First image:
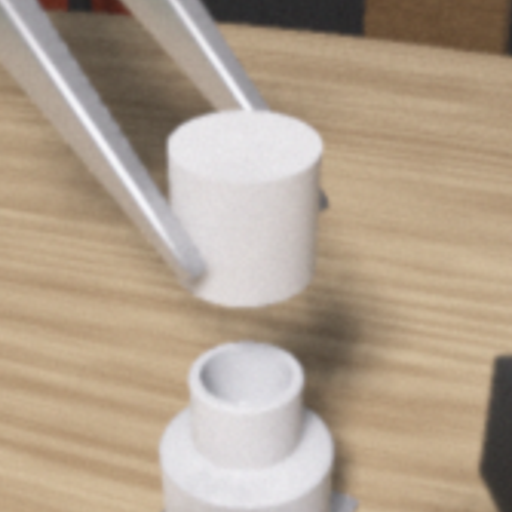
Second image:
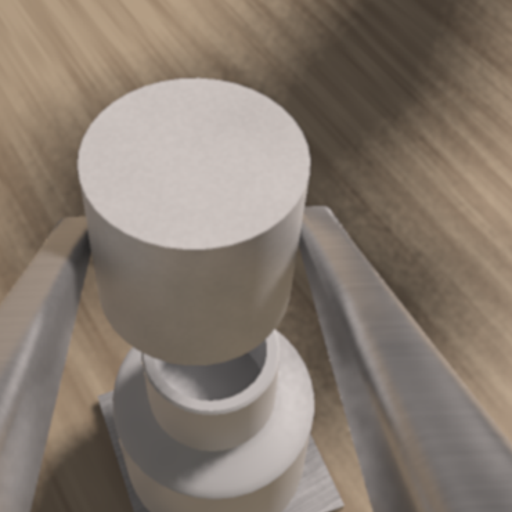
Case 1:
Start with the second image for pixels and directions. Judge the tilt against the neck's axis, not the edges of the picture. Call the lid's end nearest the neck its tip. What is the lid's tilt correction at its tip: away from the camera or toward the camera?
The tip needs 2.4° away from the camera.
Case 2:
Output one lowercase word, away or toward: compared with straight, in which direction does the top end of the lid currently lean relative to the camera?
away
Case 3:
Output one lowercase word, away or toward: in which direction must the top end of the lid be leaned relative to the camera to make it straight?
toward
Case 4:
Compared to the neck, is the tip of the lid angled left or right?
Left.
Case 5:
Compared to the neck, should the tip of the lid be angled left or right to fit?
Right.
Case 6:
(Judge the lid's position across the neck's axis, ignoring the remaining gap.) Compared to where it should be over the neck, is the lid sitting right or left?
left
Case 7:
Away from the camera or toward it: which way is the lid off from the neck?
toward
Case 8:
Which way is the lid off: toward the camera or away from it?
Toward the camera, 2.3 mm.
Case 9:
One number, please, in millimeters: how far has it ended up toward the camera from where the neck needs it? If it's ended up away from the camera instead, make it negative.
+2.3 mm
